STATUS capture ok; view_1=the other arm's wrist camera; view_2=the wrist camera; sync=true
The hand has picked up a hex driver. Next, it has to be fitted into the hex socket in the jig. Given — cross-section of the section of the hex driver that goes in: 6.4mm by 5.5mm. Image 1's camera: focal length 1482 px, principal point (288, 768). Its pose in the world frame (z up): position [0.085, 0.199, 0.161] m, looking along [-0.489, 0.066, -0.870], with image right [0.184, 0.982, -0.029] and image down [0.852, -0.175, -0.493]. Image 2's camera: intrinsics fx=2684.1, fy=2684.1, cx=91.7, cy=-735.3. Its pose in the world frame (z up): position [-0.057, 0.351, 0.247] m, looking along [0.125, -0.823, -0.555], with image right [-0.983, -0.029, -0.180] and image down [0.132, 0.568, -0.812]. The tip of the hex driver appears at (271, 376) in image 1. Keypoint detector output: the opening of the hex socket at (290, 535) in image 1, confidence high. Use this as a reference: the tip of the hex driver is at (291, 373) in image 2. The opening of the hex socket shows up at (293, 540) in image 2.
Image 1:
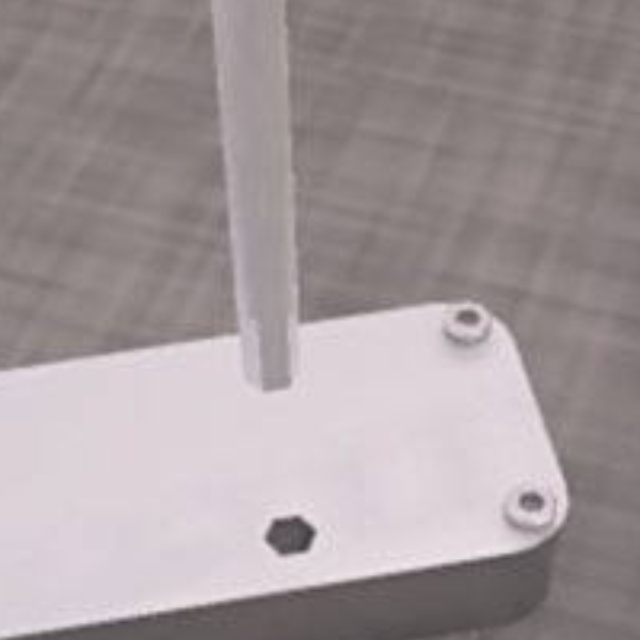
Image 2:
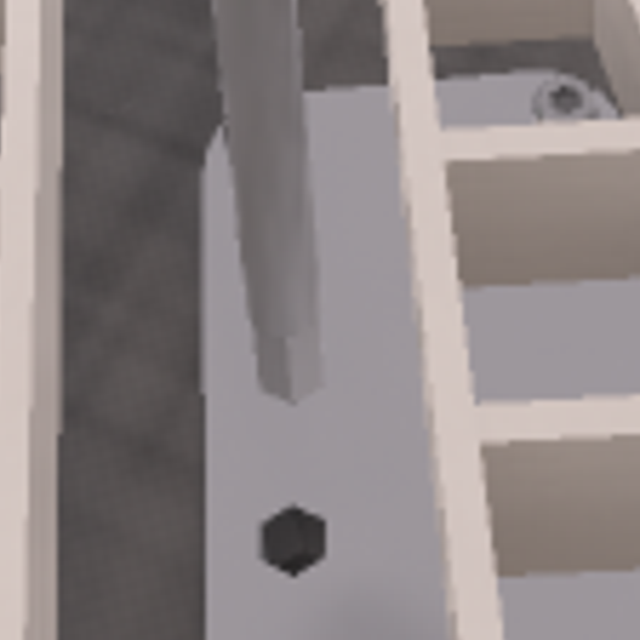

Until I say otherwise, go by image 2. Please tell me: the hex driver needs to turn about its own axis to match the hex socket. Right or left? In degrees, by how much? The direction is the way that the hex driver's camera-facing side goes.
Left, 1.6°
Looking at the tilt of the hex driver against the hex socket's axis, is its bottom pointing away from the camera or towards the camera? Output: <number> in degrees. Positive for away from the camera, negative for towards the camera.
+1.0
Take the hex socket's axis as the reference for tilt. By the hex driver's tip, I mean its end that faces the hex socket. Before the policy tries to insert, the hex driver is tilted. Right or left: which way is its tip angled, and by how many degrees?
Left, 4.4 degrees
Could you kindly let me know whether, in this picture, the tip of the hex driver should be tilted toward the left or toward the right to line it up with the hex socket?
The tip should be tilted toward the right.
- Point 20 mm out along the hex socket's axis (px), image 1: (285, 422)
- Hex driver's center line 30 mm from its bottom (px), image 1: (255, 126)
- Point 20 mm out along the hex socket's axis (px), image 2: (261, 413)
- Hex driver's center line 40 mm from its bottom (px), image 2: (260, 69)
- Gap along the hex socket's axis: 2.41 cm
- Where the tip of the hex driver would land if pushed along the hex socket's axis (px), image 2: (328, 529)
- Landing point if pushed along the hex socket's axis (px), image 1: (279, 516)
